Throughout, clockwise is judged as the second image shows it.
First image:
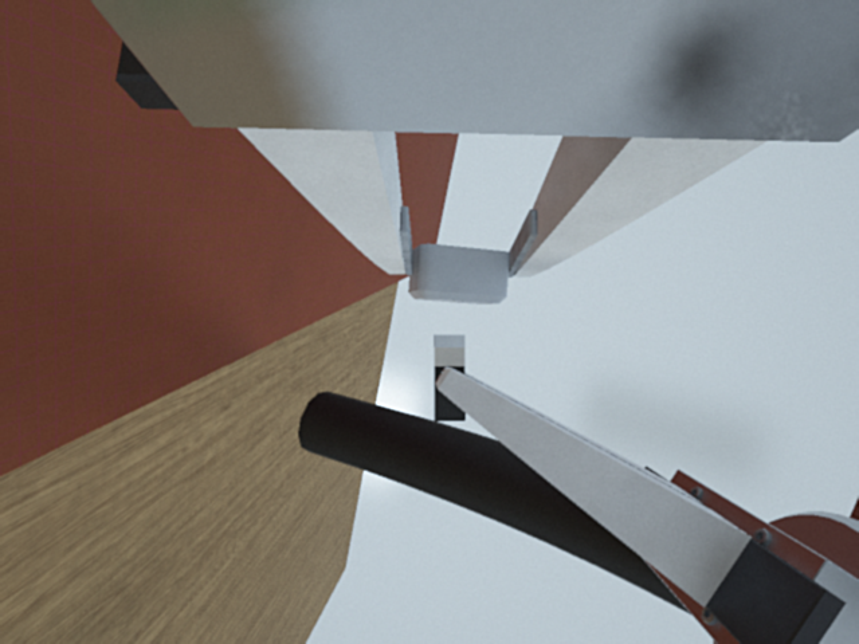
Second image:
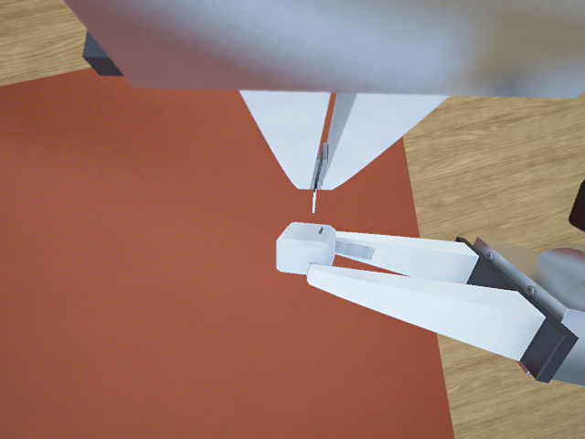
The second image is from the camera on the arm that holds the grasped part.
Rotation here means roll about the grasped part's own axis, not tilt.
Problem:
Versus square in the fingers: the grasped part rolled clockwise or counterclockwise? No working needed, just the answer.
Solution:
clockwise
